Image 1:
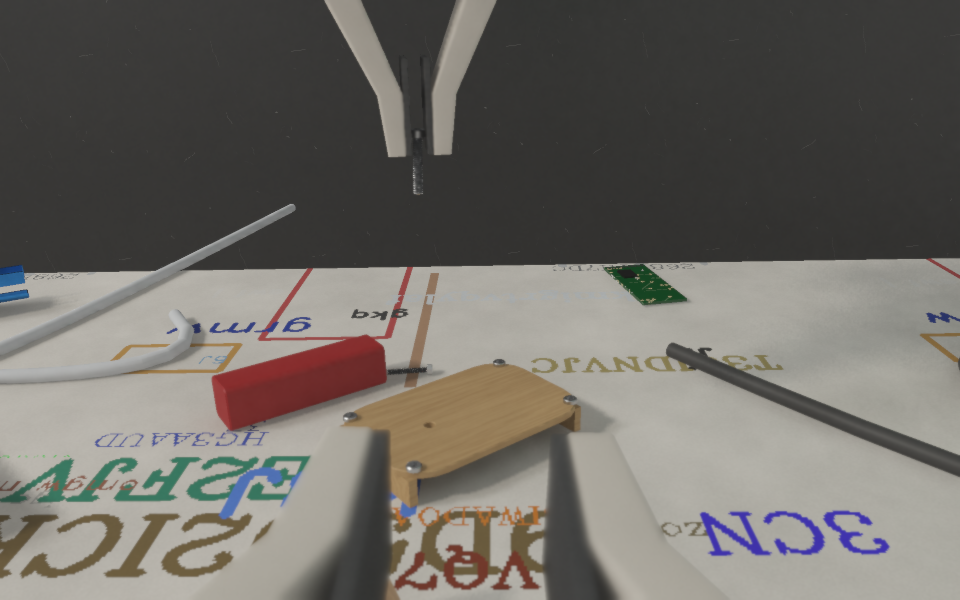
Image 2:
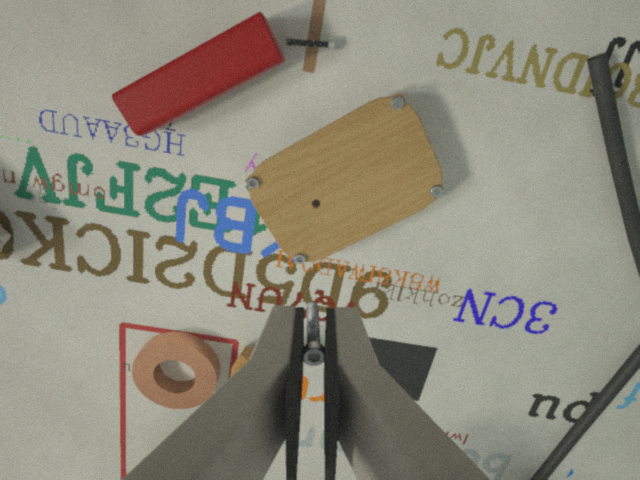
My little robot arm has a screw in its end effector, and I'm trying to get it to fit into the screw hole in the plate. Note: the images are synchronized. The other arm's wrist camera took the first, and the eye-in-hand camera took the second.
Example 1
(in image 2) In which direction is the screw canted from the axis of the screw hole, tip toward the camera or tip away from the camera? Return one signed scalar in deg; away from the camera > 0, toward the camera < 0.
0
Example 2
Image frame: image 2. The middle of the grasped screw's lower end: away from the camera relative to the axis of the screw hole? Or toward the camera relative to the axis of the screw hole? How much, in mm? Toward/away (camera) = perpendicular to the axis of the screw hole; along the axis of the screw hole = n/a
Away, 2 mm
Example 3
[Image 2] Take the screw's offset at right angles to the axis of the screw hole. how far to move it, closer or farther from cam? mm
closer, 2 mm
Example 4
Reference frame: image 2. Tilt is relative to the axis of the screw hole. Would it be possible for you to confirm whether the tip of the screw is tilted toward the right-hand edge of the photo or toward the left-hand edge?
It is tilted toward the left-hand edge.
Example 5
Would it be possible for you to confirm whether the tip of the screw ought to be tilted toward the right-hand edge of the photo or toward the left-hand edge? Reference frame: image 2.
It ought to be tilted toward the right-hand edge.
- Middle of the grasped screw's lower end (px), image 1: (418, 193)
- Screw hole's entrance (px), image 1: (429, 424)
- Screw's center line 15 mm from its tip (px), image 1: (417, 142)
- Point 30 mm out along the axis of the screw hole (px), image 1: (425, 343)
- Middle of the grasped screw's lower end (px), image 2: (312, 306)
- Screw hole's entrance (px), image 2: (316, 203)
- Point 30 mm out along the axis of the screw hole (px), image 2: (315, 228)
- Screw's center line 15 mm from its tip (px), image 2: (313, 345)
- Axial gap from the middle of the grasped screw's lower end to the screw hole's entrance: 80 mm
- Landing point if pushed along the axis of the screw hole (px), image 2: (316, 208)
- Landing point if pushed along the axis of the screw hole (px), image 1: (430, 427)
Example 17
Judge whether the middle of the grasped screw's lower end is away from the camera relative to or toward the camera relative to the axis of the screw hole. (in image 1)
Toward
